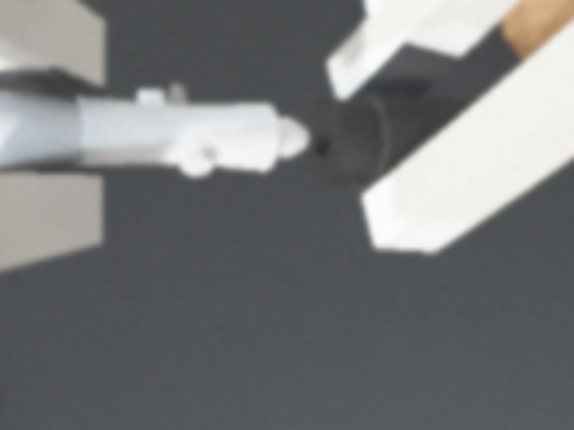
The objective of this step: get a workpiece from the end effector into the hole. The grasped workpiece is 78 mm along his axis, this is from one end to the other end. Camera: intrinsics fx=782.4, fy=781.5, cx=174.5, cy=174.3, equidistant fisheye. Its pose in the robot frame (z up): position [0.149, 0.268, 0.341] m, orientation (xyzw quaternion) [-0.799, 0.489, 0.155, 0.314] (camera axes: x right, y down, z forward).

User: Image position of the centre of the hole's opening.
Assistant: (322, 140)

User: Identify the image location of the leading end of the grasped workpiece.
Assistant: (302, 138)

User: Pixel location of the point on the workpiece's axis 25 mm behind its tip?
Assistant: (179, 134)

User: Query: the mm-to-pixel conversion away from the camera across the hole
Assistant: 2.2

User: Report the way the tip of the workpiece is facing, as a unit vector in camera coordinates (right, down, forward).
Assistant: [0.95, 0.01, 0.32]

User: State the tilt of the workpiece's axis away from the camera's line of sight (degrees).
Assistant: 62

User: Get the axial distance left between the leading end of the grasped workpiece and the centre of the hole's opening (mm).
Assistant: 8.5

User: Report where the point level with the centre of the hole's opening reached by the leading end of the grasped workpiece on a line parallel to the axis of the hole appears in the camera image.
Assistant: (341, 139)

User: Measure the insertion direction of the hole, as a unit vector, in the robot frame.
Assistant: [0.46, -0.48, -0.74]

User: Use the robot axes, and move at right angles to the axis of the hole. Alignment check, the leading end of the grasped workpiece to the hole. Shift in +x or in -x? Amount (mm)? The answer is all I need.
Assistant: 0.5 mm -x

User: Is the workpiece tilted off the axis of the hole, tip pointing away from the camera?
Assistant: Yes

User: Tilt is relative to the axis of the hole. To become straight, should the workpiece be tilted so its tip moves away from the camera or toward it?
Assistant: It should be tilted so its tip moves toward the camera.

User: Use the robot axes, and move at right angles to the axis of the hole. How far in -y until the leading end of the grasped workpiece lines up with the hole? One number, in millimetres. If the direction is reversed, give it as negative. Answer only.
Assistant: -7.2

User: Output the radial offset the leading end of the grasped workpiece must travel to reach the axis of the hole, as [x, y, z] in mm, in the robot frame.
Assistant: [-0.5, 7.2, -4.9]

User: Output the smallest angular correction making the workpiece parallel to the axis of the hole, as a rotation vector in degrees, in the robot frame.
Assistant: [-3, -1, -1]

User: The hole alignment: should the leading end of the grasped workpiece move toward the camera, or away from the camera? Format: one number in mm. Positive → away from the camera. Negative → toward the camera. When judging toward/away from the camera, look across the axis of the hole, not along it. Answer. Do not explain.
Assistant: 8.7

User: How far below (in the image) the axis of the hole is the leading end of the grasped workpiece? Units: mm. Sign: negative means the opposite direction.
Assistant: -0.3
